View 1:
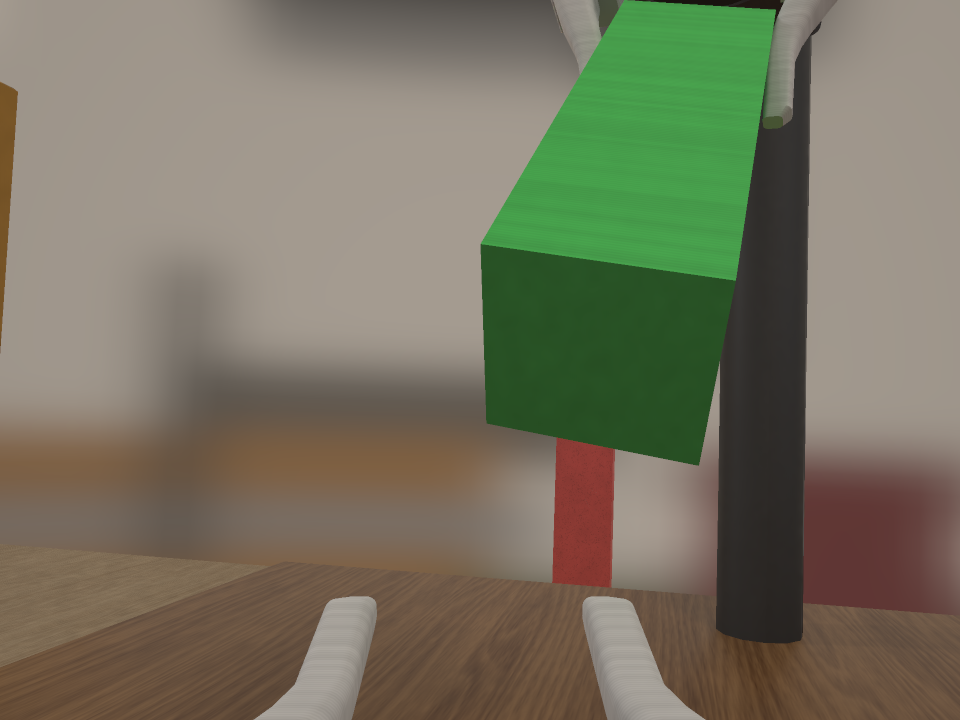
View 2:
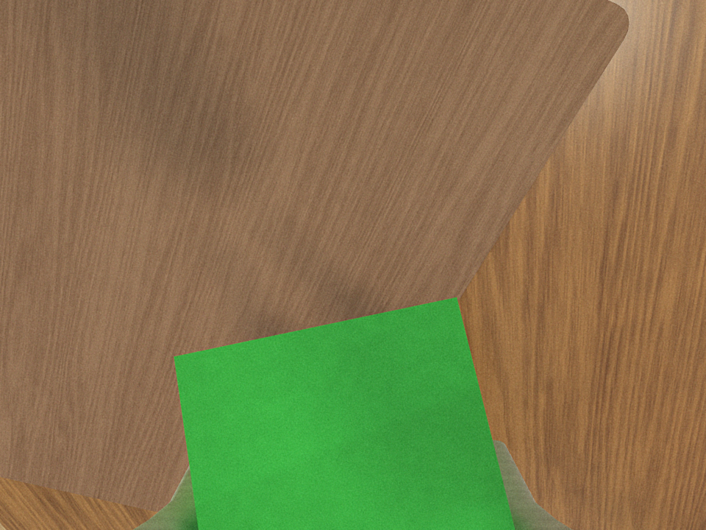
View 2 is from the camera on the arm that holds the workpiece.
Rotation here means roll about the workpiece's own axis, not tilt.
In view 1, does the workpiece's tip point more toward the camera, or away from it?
Toward
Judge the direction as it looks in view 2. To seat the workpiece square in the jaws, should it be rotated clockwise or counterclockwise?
Clockwise
